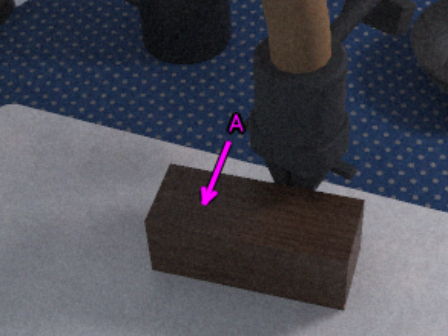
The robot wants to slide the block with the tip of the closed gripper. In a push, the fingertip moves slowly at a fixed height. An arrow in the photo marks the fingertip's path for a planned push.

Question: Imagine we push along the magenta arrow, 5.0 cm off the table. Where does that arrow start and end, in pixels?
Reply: From (228, 142) to (204, 202)

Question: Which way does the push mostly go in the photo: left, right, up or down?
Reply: down

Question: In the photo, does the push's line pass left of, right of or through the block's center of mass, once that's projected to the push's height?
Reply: Left of it

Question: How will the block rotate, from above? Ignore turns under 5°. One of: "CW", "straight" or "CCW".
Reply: CCW
